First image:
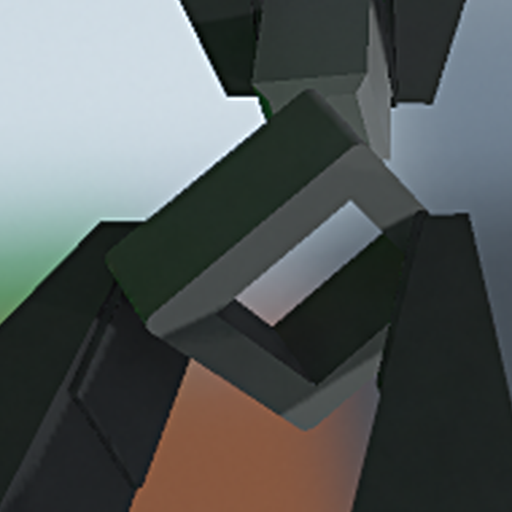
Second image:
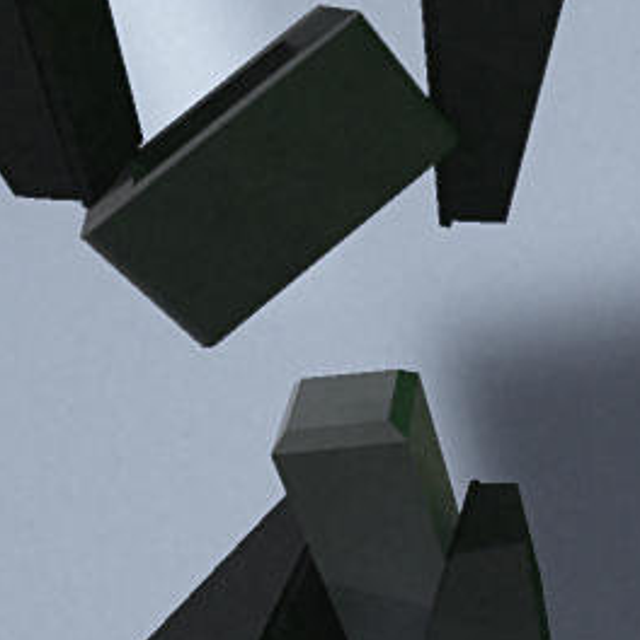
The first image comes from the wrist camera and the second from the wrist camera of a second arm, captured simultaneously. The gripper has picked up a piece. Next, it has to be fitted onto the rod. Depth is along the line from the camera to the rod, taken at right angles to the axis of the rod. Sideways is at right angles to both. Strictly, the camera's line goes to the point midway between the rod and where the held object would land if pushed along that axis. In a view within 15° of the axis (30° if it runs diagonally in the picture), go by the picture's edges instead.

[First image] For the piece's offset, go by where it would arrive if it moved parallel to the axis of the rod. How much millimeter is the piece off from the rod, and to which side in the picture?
3 mm to the left
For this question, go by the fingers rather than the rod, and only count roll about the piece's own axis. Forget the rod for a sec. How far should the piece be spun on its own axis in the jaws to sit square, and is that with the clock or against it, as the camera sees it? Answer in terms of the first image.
20 degrees with the clock
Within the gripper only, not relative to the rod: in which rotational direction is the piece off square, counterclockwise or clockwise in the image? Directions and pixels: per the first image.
Counterclockwise
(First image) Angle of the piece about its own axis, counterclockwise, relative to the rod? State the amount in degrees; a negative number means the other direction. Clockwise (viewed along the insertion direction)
22
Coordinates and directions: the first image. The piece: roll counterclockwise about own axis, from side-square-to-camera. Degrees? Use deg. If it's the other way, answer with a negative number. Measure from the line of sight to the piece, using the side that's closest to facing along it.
8
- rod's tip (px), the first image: (323, 131)
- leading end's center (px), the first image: (285, 238)
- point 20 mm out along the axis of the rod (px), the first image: (313, 267)
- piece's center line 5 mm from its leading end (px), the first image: (309, 269)
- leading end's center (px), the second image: (316, 218)
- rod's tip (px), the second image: (343, 398)
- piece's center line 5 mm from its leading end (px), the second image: (264, 162)
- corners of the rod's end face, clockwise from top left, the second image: (301, 378), (398, 368), (387, 419), (284, 430)
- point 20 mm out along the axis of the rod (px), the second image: (262, 167)
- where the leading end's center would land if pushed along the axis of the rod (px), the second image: (374, 396)
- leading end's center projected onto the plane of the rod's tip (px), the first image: (296, 132)
